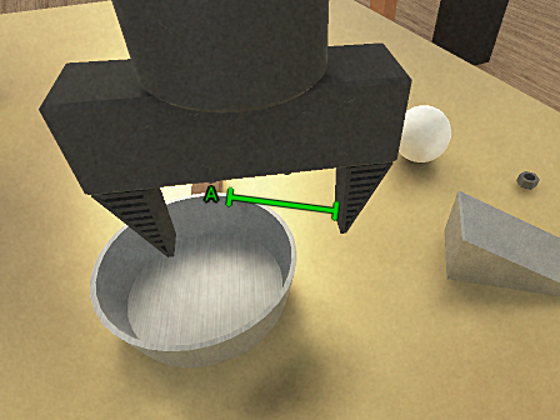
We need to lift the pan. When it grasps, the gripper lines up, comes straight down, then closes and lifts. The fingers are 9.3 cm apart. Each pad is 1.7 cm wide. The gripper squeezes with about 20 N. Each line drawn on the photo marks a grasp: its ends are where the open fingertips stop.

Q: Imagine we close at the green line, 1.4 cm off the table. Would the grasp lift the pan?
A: No.
